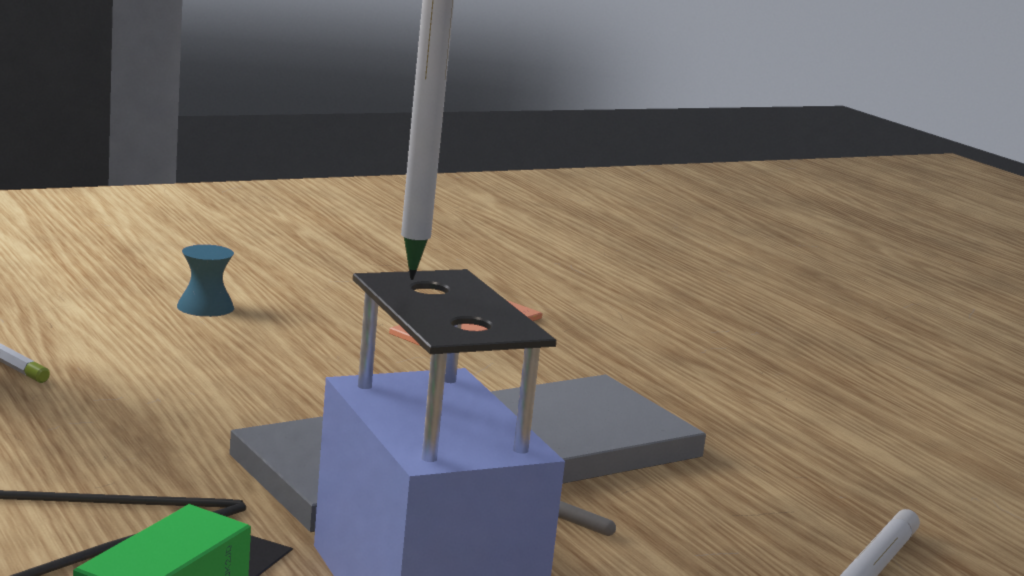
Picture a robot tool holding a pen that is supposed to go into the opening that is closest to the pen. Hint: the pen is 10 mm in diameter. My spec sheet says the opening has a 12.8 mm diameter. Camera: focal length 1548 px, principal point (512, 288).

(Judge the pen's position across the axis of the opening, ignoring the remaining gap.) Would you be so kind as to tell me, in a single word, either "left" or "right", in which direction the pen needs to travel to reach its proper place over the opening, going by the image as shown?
right

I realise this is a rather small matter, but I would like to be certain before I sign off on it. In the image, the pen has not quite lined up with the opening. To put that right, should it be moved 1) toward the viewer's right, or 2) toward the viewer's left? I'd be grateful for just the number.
1

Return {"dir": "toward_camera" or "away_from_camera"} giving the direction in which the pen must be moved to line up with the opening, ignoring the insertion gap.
{"dir": "away_from_camera"}
